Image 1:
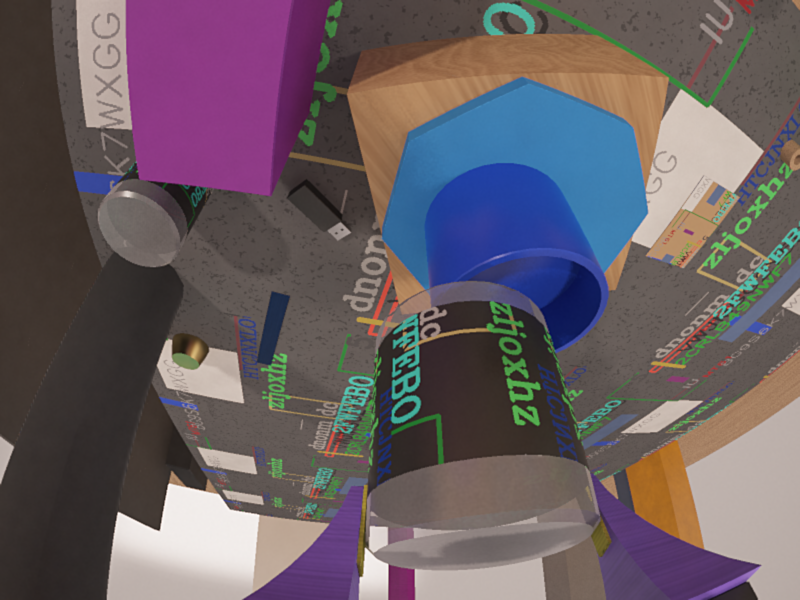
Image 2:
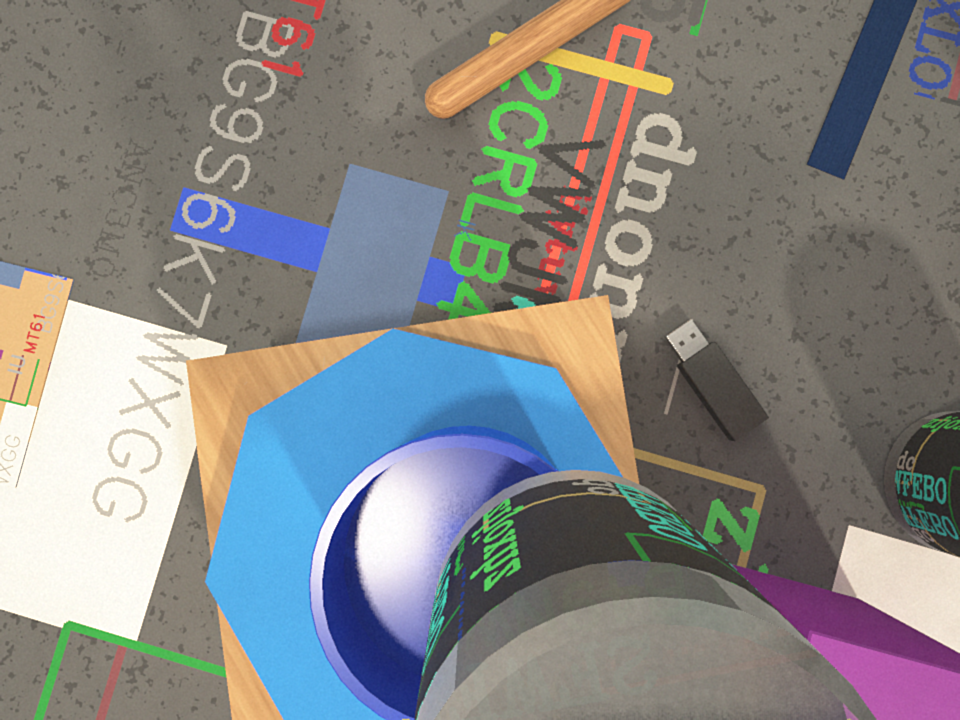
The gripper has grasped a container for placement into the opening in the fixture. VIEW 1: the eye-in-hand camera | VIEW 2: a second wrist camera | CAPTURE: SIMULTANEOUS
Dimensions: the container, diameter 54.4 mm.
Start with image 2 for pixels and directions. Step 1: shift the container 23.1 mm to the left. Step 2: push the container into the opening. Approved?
No. Tilt the container's tail end 7° toward the top of the picture, pivoting on its leading end. Then make that move, and guide it straight in.
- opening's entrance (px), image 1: (523, 317)
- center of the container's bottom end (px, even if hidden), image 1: (461, 342)
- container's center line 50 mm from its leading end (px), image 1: (479, 493)
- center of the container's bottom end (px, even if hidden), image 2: (574, 605)
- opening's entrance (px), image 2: (458, 585)
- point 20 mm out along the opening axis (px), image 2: (453, 613)
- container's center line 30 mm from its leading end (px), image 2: (600, 684)
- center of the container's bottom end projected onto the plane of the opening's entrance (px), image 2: (568, 591)
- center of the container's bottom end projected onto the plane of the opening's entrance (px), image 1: (458, 316)
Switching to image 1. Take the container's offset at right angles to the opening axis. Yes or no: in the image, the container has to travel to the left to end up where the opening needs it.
No
